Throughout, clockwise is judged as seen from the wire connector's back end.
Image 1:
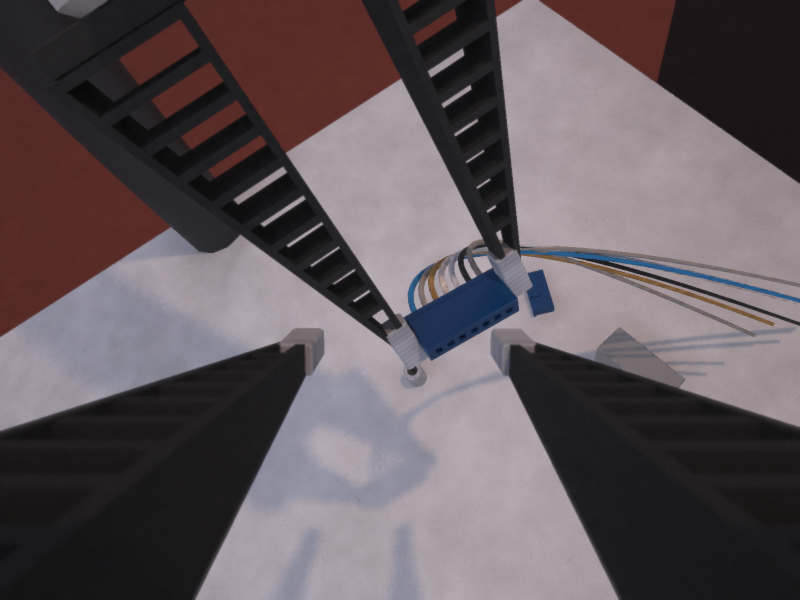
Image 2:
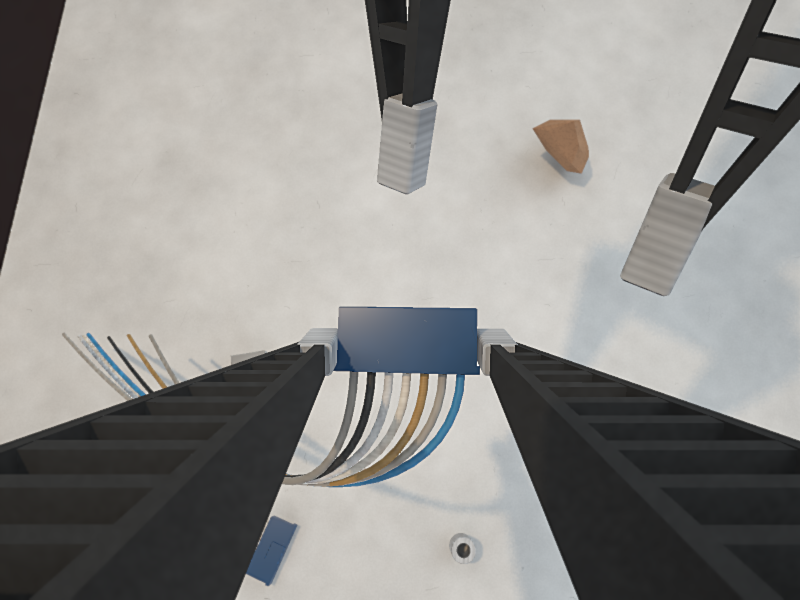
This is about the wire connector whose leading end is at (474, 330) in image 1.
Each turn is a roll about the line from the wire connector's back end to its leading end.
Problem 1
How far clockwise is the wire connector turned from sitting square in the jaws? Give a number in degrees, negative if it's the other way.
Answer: -6
